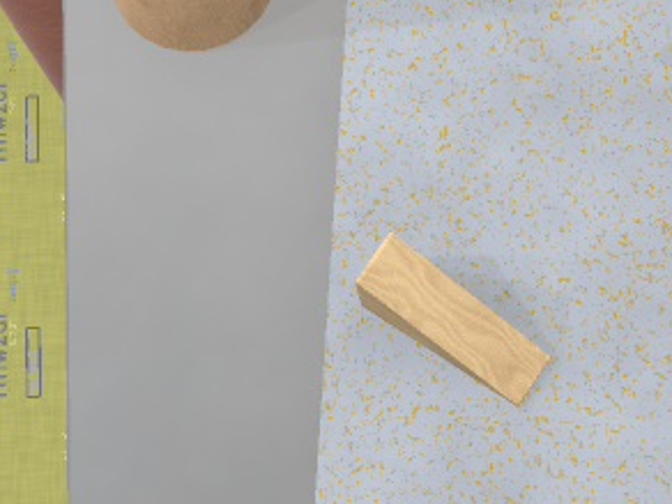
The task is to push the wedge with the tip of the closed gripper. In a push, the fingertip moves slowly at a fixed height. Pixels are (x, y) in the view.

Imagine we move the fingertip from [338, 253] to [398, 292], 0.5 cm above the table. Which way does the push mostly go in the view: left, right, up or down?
right

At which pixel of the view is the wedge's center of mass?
[432, 309]

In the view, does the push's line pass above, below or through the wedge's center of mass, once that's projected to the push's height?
Through it

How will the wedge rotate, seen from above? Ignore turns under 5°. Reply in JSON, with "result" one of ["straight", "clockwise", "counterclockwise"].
{"result": "straight"}
